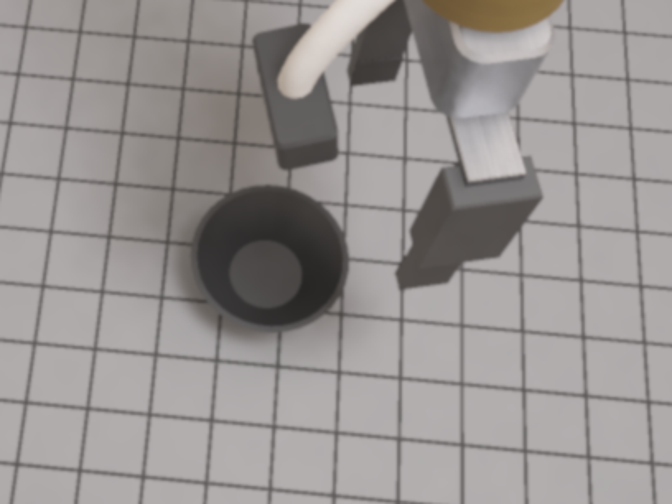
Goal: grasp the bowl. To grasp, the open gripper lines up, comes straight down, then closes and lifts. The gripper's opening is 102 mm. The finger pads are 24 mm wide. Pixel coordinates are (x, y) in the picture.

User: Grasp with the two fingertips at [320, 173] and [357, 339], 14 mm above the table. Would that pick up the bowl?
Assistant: No
